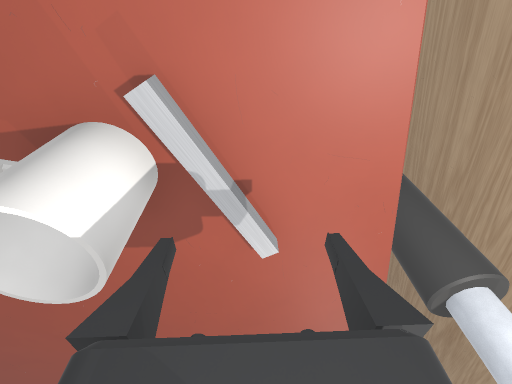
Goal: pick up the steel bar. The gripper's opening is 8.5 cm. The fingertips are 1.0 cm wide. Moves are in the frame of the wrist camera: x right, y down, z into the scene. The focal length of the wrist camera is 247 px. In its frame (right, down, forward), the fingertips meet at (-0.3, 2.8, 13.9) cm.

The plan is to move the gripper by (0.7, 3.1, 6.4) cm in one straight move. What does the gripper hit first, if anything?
Nothing
